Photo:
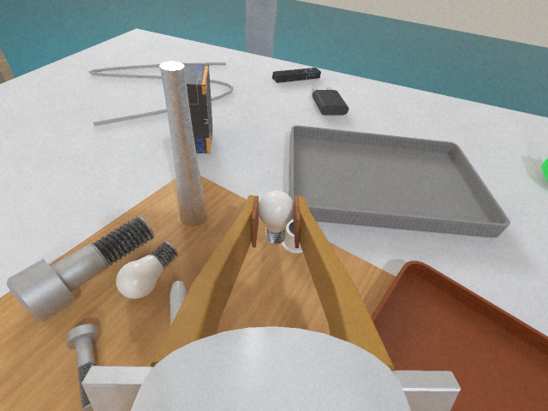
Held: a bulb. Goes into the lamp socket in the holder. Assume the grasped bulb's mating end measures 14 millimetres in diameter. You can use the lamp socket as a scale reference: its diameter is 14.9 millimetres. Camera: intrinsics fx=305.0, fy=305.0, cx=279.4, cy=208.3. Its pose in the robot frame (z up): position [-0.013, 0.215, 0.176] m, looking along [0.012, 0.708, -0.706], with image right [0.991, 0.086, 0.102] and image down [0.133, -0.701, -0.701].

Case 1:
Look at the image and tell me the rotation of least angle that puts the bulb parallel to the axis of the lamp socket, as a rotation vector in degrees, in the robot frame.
[-2, 4, 0]

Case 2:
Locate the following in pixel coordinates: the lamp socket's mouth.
[298, 228]

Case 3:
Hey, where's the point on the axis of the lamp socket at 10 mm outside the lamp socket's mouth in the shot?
[300, 219]

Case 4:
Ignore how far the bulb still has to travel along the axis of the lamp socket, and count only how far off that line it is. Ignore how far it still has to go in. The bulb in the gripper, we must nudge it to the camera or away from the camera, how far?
Away from the camera, 17.4 mm.

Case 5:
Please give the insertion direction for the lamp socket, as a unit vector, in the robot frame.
[0.00, 0.00, -1.00]

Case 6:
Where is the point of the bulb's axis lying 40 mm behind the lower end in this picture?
[276, 196]

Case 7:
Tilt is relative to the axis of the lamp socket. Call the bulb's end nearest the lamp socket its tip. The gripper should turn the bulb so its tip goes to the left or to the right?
So the tip goes to the left.

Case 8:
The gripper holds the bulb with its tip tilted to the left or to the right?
The tip is tilted to the right.

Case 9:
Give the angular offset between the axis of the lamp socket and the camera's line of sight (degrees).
42 degrees

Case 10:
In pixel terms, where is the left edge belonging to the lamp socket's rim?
[288, 226]

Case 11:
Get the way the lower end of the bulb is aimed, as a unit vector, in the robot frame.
[0.08, 0.04, -1.00]

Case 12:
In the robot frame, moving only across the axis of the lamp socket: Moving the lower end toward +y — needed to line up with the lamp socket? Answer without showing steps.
yes

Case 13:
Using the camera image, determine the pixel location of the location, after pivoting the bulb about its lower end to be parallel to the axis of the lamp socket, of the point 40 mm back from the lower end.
[281, 195]

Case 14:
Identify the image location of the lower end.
[275, 237]

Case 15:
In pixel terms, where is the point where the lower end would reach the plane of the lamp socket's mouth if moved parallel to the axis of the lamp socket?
[274, 242]

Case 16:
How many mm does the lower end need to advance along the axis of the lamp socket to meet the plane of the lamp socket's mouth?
5.9 mm

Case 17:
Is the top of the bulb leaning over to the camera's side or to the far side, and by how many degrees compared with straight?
To the camera's side, 3 degrees.

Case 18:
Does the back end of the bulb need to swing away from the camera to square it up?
Yes

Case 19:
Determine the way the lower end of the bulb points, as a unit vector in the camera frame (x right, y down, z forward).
[-0.02, 0.68, 0.73]
